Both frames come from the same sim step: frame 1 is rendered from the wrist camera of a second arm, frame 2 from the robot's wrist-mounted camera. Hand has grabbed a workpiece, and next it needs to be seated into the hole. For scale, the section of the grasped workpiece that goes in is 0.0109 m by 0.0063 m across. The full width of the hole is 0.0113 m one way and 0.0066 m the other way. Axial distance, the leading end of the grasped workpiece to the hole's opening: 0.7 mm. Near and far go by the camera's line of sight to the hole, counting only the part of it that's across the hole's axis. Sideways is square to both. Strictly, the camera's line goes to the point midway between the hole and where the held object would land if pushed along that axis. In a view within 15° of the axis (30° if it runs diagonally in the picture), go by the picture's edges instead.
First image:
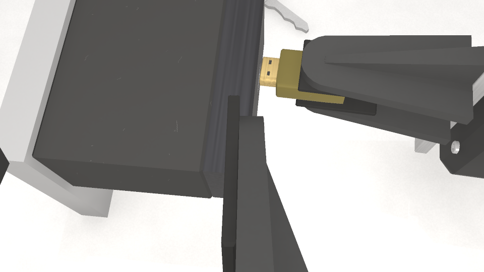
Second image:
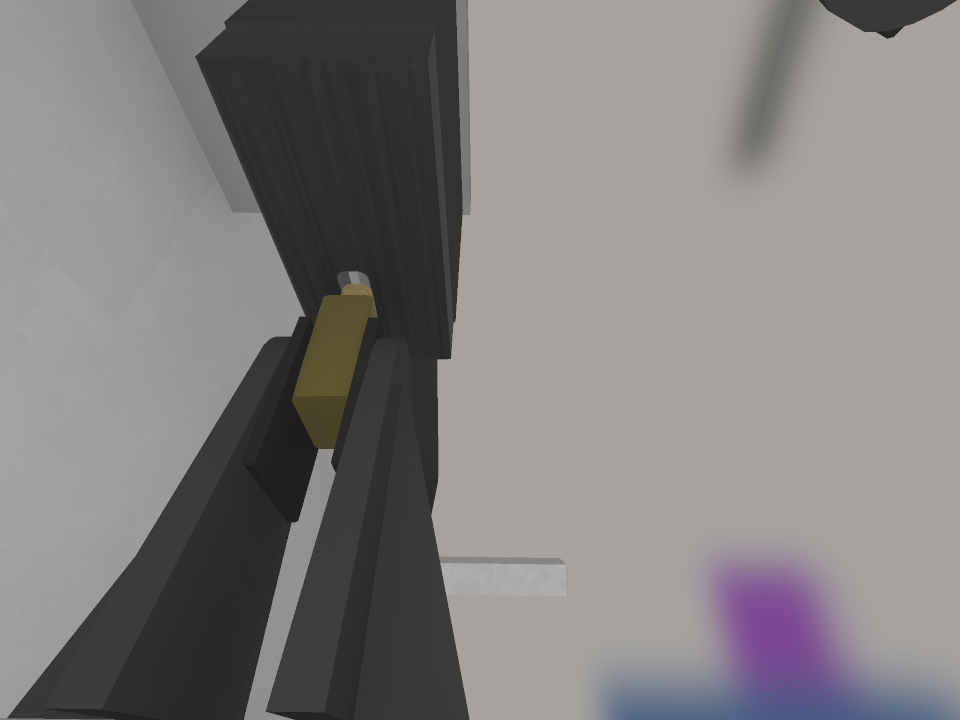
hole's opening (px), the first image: (259, 77)
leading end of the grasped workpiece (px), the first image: (261, 71)
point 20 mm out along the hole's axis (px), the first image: (311, 81)
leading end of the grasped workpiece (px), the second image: (360, 302)
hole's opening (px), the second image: (356, 291)
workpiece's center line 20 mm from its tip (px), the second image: (344, 372)
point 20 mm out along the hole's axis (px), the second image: (337, 364)
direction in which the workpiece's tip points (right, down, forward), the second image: [-0.02, -0.74, 0.67]
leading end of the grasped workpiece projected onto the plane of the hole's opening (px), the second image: (361, 300)
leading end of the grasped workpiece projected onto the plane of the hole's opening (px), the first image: (259, 70)

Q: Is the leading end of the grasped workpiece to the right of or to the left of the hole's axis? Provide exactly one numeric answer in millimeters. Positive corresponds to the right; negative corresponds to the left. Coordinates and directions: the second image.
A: +1.4

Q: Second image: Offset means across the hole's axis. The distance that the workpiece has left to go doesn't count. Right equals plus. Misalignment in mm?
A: 1.4 mm

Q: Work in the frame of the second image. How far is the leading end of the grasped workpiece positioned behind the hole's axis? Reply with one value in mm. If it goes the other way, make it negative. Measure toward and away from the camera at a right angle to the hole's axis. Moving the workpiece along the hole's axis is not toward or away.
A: +2.5

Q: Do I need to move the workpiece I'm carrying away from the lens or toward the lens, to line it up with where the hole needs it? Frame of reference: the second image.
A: I need to move it toward the lens.

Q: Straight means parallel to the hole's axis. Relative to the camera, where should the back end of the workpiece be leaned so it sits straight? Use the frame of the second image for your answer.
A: Away from the camera

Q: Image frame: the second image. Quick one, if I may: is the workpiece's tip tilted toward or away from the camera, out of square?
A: Away

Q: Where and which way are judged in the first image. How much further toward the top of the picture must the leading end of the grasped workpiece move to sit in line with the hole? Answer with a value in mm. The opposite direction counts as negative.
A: -2.6

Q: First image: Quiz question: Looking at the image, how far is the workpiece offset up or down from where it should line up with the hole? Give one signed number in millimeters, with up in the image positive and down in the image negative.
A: +2.6 mm
